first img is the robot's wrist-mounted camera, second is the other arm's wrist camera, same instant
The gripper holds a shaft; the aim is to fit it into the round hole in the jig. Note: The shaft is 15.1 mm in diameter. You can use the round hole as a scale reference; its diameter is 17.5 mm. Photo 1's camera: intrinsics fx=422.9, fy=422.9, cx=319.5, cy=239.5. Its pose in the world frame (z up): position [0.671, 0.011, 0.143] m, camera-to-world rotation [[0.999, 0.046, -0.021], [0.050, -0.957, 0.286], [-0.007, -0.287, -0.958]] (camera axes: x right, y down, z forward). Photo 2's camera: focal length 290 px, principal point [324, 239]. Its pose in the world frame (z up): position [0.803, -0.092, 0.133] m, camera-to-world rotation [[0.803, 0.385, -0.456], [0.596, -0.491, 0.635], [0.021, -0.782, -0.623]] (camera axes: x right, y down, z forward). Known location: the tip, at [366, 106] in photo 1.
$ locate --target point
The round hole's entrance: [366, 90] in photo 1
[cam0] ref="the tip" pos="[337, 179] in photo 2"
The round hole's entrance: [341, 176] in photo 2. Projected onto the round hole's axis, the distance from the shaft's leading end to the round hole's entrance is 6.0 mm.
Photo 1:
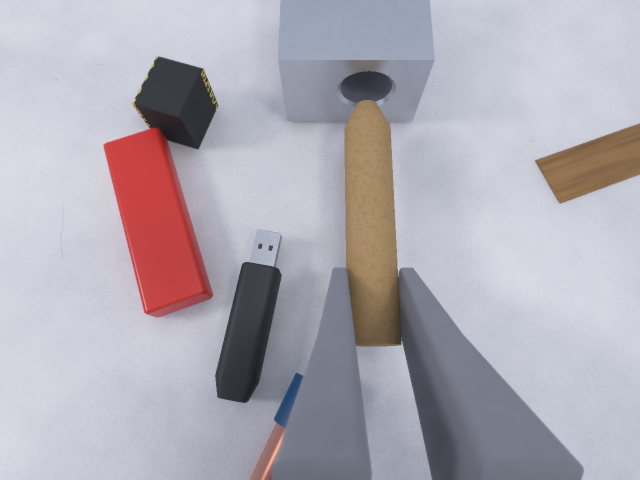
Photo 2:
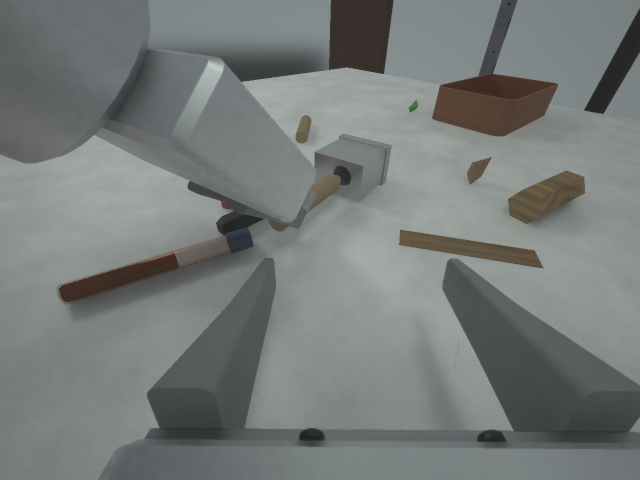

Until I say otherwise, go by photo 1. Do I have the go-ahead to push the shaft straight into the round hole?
Yes. It's lined up and straight, so push it straight in.
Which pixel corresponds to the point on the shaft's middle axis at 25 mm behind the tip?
[368, 174]
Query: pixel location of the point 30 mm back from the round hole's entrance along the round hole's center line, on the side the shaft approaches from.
[368, 171]
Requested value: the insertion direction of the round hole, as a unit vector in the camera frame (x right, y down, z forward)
[0.01, -0.96, 0.29]
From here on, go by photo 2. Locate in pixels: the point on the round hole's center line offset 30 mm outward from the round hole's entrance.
[321, 190]
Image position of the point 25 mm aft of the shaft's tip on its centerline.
[320, 190]
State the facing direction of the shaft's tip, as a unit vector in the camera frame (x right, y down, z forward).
[0.56, -0.50, 0.66]
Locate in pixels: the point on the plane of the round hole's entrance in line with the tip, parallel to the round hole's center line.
[341, 176]
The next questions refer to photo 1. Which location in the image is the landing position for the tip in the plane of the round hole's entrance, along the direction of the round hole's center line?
[366, 90]
